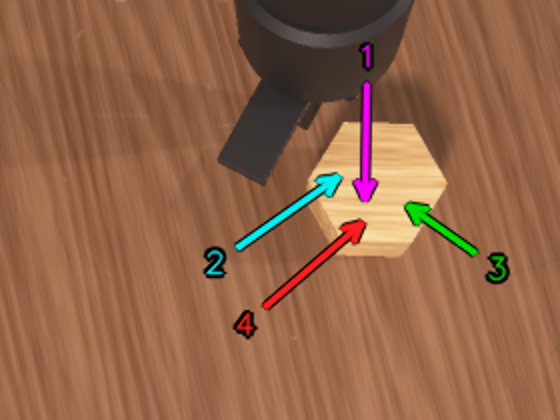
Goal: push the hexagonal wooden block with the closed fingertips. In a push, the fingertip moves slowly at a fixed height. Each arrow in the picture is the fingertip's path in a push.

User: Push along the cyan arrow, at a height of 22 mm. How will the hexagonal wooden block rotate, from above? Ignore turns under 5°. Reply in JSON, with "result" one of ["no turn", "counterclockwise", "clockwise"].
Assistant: {"result": "clockwise"}
